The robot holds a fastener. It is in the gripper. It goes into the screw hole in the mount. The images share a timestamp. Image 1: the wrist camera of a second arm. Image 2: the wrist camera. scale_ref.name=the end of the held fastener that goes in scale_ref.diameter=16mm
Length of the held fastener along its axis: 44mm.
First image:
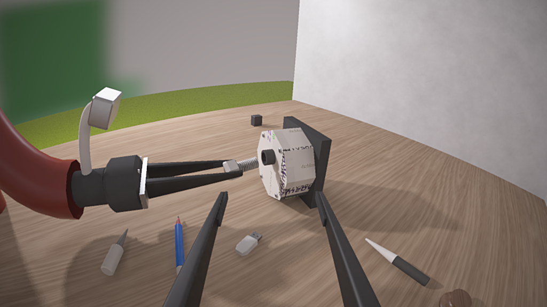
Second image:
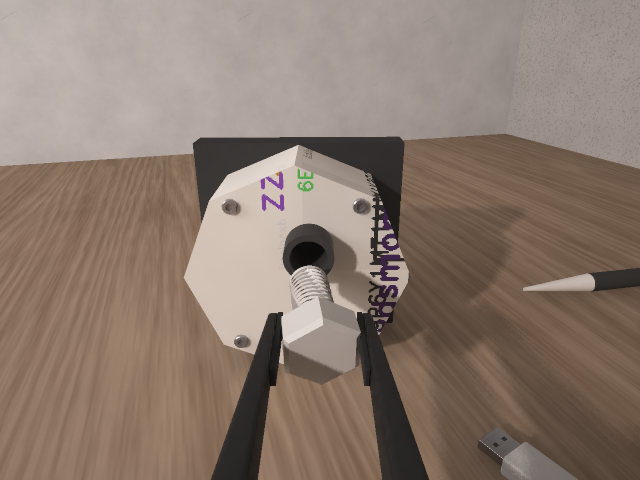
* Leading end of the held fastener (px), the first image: (256, 162)
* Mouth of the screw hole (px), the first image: (263, 157)
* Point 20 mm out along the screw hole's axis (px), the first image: (249, 159)
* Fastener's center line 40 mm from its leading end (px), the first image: (229, 170)
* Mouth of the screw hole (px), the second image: (308, 258)
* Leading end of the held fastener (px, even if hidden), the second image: (308, 281)
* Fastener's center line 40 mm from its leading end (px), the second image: (321, 347)
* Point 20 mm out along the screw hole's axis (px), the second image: (307, 281)
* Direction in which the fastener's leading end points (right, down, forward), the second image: [-0.13, -0.47, 0.87]
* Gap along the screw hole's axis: 10.3 mm
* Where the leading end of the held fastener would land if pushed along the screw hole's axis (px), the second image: (309, 269)
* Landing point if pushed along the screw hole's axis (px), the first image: (263, 161)
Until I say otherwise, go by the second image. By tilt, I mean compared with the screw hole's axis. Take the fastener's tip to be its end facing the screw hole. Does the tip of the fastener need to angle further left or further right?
Further right
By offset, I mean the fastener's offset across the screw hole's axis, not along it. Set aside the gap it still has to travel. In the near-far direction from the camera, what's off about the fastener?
It's too far from the camera.
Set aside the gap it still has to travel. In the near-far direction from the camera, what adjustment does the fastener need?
Move it nearer the camera.
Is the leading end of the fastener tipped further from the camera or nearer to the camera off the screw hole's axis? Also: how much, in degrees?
Nearer, 5°
